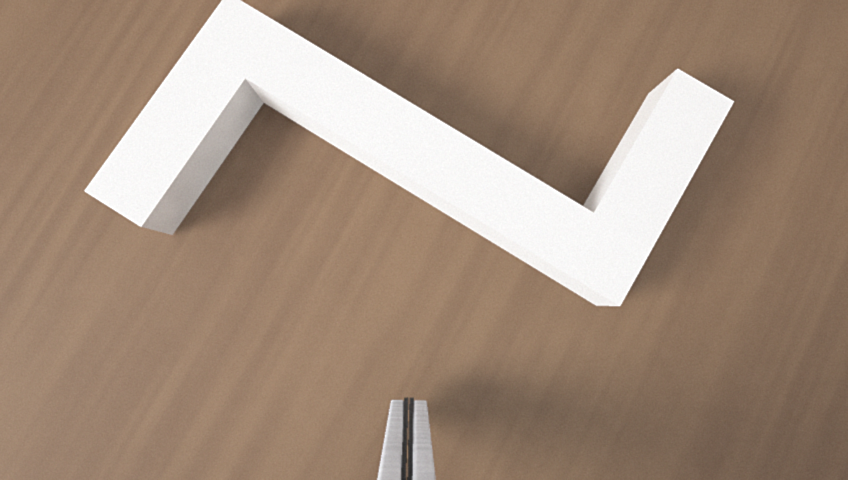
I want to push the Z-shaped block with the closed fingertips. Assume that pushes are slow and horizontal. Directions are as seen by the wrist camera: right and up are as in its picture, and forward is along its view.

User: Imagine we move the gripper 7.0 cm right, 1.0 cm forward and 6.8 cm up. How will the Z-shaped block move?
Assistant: It slides, and turns counterclockwise by about 30° (seen from above).
